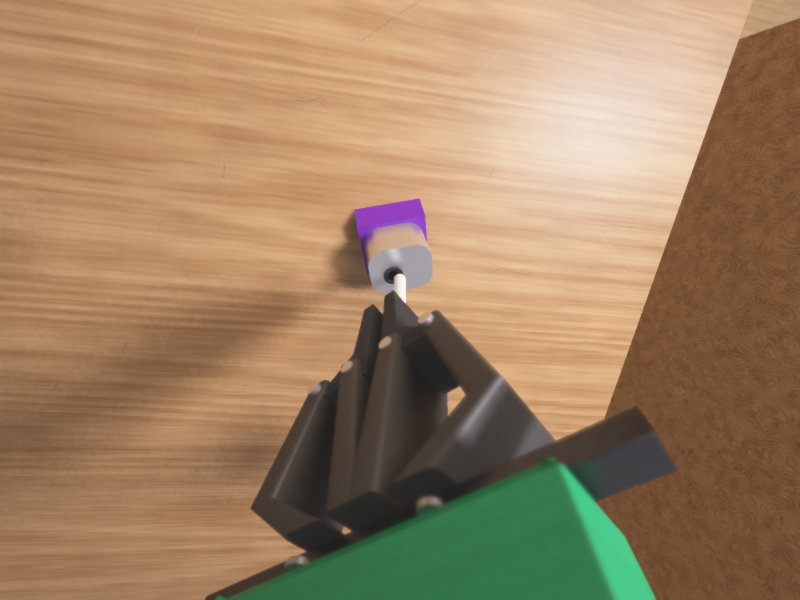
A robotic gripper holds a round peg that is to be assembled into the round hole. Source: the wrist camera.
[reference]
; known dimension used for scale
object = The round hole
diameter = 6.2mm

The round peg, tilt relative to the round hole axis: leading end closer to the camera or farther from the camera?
Farther

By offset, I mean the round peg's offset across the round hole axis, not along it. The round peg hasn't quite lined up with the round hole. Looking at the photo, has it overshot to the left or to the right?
It has overshot to the right.

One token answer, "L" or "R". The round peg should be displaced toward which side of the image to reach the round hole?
L

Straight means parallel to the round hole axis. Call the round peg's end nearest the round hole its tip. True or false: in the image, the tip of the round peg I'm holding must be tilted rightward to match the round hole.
False

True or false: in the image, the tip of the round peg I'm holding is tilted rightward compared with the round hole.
True

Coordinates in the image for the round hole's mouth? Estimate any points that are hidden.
(393, 276)

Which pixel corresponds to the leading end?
(399, 279)

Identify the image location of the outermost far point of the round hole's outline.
(394, 280)

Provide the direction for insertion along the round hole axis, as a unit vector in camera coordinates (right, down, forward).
[-0.18, -0.65, 0.74]

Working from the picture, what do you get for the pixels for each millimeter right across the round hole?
1.9

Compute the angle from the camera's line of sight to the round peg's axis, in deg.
27.4 degrees

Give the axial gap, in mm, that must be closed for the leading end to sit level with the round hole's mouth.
5 mm

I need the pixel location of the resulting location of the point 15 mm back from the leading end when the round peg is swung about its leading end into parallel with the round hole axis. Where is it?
(404, 297)

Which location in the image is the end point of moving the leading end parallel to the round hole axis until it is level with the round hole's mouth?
(398, 273)
